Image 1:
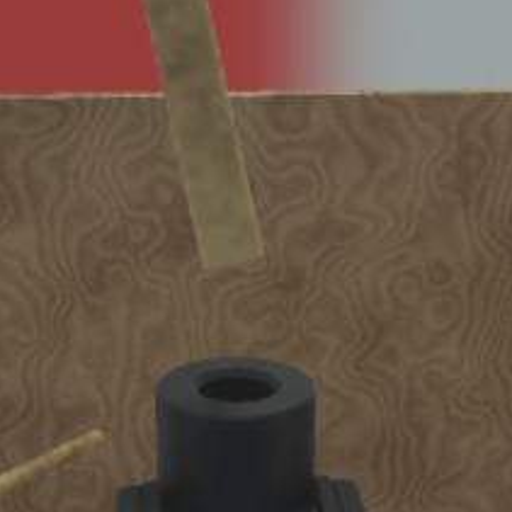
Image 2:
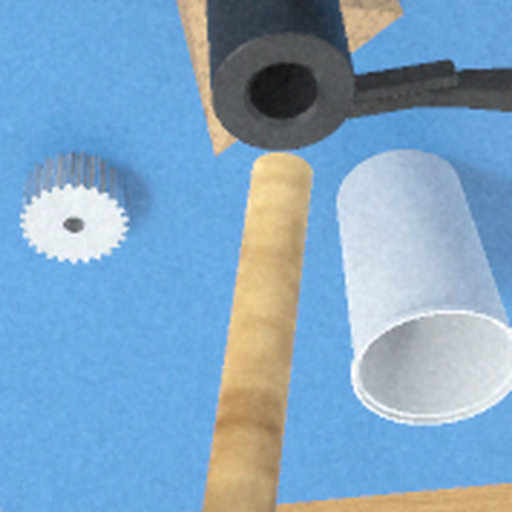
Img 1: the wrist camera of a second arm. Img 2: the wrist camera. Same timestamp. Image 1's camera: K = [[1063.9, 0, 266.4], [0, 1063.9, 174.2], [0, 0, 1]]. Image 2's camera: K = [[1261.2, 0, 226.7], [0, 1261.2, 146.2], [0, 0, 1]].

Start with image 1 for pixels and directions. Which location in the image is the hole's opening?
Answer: [236, 384]

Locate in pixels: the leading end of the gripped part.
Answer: [233, 261]

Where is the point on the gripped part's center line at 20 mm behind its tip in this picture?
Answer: [201, 115]

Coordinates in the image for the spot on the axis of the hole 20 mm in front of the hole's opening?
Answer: [238, 241]

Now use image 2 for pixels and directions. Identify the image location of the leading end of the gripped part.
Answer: [282, 171]

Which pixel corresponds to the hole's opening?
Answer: [284, 95]

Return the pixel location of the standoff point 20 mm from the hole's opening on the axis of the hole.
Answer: [295, 181]

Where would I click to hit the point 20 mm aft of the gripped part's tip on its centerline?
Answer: [266, 295]

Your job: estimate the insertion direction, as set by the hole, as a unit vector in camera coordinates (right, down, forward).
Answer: [-0.04, -0.62, 0.78]

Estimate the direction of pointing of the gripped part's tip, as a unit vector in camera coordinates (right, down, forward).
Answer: [0.13, -0.78, 0.61]

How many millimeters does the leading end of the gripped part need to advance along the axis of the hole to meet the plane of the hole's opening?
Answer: 16.8 mm

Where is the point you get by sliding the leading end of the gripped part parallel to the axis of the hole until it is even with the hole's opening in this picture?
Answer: [273, 99]

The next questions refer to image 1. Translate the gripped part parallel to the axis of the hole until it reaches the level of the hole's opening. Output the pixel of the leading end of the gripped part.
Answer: [232, 380]

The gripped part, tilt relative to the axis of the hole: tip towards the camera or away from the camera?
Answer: towards

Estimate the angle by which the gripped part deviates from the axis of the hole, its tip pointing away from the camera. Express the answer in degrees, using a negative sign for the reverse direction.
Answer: -11

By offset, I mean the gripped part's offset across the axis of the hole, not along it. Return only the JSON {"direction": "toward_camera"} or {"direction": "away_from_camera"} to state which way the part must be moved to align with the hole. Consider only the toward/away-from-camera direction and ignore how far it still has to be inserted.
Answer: {"direction": "toward_camera"}

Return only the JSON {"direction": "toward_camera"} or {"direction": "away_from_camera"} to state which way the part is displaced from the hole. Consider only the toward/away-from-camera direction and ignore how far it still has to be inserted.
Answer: {"direction": "away_from_camera"}

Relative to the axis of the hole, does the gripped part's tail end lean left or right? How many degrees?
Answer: 13° left

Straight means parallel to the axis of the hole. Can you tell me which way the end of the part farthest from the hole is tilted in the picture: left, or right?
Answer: Left
